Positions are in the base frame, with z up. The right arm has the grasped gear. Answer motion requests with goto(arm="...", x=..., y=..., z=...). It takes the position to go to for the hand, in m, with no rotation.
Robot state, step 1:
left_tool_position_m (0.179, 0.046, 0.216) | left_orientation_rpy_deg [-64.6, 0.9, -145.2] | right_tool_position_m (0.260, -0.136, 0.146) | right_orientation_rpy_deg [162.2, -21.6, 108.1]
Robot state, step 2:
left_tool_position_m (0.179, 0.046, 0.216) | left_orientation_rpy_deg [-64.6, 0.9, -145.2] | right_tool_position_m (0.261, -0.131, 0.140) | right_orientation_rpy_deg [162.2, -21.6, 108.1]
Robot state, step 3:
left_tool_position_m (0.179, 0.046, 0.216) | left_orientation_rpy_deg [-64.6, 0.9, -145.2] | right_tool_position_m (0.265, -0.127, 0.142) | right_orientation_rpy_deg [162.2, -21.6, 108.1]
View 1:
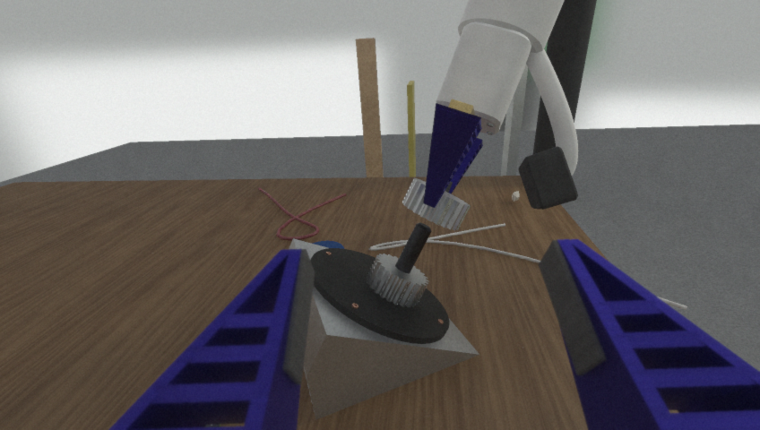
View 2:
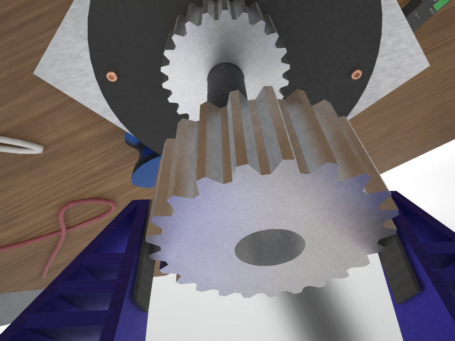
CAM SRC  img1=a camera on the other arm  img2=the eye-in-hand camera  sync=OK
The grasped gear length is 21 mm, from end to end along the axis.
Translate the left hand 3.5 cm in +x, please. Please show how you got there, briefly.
Now at (0.179, 0.046, 0.216)
Move by (0.035, 0.000, 0.000)
x: 0.179 + 0.035 = 0.214
y: 0.046 + 0.000 = 0.046
z: 0.216 + 0.000 = 0.216
Final answer: goto(arm="left", x=0.214, y=0.046, z=0.216)

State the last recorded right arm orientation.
[162.2, -21.6, 108.1]
